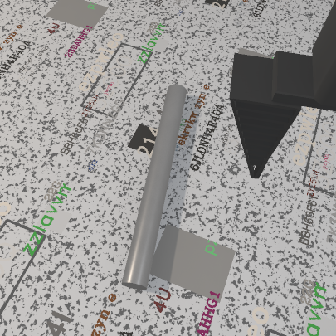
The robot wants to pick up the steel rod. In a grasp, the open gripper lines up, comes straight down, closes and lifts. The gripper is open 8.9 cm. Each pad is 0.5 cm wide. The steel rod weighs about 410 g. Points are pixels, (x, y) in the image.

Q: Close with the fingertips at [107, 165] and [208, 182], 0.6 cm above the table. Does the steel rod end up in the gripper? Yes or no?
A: Yes
